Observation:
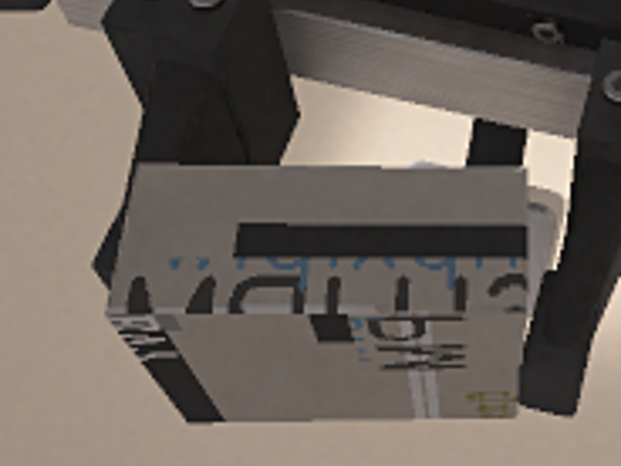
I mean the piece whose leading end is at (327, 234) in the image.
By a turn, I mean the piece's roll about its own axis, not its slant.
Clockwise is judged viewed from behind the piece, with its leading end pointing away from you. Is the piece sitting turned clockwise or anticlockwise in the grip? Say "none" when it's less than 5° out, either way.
clockwise

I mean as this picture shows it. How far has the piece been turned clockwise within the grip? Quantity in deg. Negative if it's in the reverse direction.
-14

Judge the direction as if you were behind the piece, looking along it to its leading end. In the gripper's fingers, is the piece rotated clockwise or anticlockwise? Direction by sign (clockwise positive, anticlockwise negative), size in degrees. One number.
+14

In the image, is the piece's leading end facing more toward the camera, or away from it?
toward
